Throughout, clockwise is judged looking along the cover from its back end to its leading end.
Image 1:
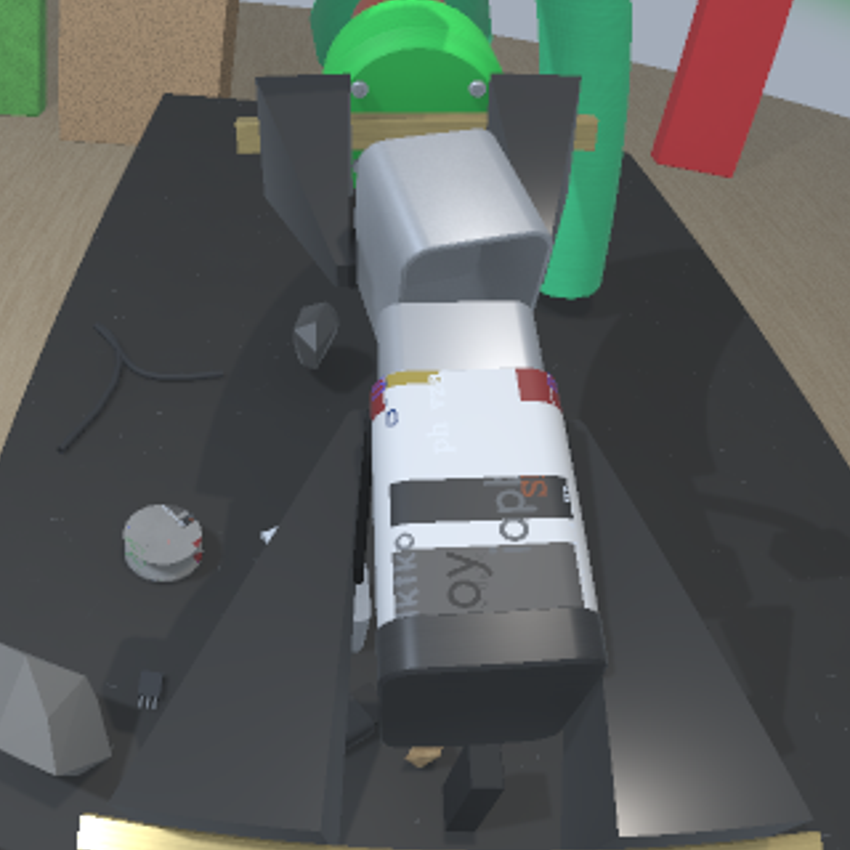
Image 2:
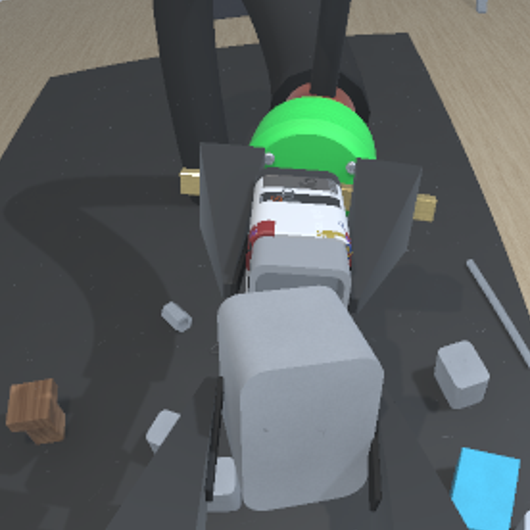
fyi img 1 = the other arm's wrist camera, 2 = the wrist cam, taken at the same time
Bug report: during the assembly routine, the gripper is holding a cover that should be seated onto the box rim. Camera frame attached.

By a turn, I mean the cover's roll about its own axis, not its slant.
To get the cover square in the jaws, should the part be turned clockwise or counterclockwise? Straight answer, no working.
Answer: clockwise
